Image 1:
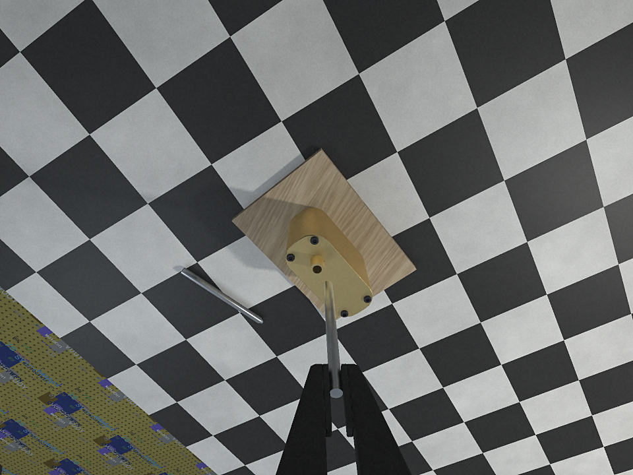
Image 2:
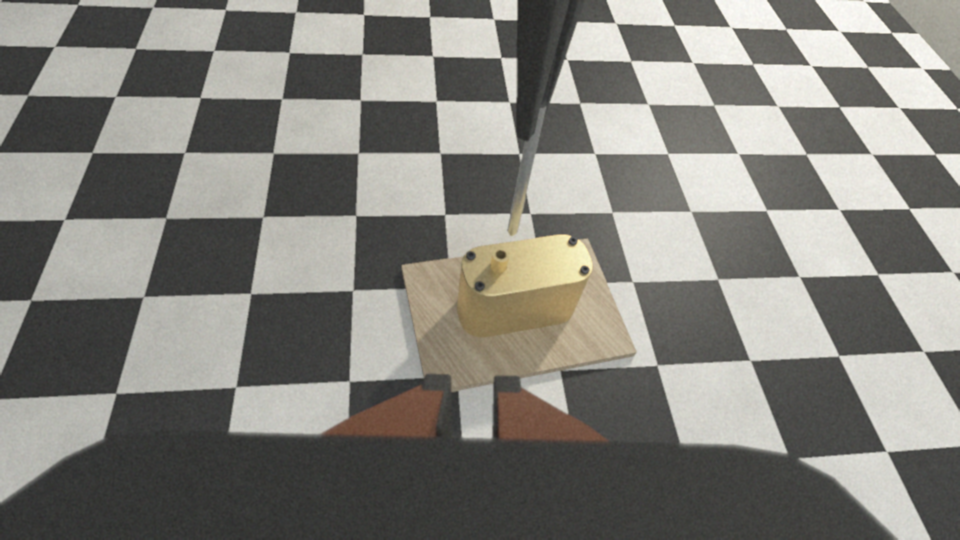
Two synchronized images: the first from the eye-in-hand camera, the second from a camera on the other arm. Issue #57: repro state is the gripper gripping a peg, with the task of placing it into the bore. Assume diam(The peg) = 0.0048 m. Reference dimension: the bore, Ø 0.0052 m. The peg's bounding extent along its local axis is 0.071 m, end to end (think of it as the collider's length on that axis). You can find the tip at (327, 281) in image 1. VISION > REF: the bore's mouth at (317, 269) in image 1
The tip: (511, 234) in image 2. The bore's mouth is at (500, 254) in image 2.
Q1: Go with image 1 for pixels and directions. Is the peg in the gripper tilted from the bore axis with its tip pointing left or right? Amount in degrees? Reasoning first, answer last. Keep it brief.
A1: Tip at (327, 281)
50 mm back along its center line: (333, 350)
If it were straight, that would be at (333, 350)
The difference has a component of 0.0 px left
At about 2.47 px/mm, that's 0.0 / 2.47 = 0.0 mm
Its rear end leans asin(0.0 / 50) = 0° that way
So: 0°
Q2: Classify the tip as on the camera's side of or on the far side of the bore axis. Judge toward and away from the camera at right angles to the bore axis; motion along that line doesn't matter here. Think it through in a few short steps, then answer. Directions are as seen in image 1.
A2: Image 1: tip at (327, 281), bore at (317, 269)
Image 2: tip at (511, 234), bore at (500, 254)
Let g be the gap along the axis, d the offset away from image 1's camera, and s the offset to the right in image 1
s ≈ 5.3 mm
In image 1 it looks 6.5 mm out along the axis: 0.53 g + 0.85 d - 0.02 s = 6.5
In image 2 it looks 9.6 mm out along the axis: 0.61 g - 0.16 d + 0.78 s = 9.6
Solving: g = 9.5 mm, d = 1.9 mm
So: far side
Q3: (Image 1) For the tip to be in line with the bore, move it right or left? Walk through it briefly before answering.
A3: Tip at (327, 281), bore at (317, 269)
Gap along the axis ≈ 9.5 mm
Pushed straight in, it lands at (327, 271)
Its miss has a component of 9.7 px right
Scale that way ≈ 1.83 px/mm
Offset = 9.7 / 1.83 = 5.3 mm
So: left
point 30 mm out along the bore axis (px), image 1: (318, 303)
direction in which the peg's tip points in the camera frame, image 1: [-0.01, -0.44, 0.90]
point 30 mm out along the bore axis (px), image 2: (509, 210)
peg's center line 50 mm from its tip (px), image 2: (529, 149)
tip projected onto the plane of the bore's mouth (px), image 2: (508, 247)
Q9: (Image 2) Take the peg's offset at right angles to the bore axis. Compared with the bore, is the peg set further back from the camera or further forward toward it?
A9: Further back
